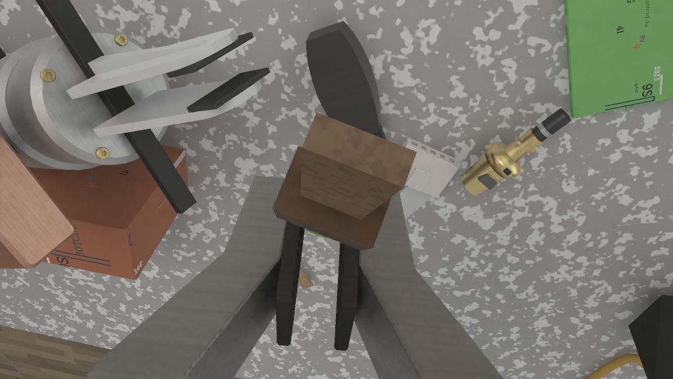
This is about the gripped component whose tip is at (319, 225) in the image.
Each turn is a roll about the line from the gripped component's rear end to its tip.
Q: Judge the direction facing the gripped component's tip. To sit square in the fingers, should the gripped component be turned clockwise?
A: yes

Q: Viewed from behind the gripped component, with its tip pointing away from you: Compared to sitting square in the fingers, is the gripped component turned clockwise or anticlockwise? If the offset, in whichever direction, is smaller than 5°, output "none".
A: clockwise
